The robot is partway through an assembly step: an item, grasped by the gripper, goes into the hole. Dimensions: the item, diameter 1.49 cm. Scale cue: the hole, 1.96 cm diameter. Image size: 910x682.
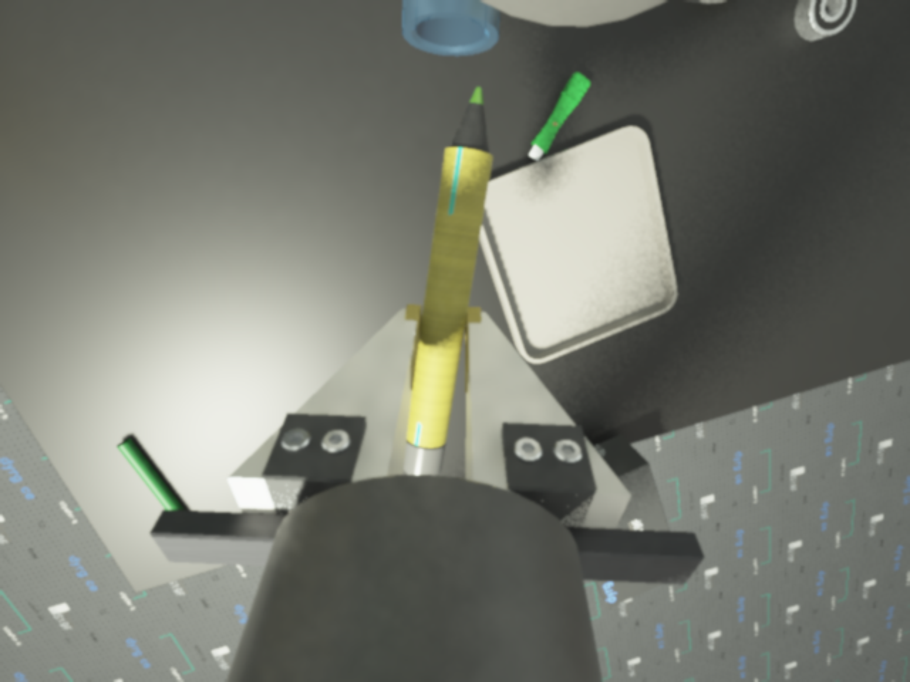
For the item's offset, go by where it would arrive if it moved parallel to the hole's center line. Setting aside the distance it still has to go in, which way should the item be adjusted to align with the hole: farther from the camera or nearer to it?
Nearer

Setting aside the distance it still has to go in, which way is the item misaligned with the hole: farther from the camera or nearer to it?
Farther

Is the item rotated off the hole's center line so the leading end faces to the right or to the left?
Right

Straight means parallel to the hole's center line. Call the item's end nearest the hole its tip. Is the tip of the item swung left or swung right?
It's swung right.

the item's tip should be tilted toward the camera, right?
no

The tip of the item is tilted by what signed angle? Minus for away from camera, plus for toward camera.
+3°

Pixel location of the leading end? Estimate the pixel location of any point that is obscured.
[479, 87]

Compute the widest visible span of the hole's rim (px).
70 px

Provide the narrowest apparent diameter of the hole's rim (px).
31 px

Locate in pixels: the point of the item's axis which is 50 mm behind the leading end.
[453, 256]

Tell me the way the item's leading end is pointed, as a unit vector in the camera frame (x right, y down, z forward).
[0.15, -0.96, -0.25]

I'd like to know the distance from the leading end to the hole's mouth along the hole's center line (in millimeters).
10.9 mm

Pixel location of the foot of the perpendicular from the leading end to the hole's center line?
[448, 79]

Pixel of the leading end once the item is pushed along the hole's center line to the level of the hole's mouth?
[481, 47]

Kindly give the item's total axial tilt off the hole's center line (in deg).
7 degrees
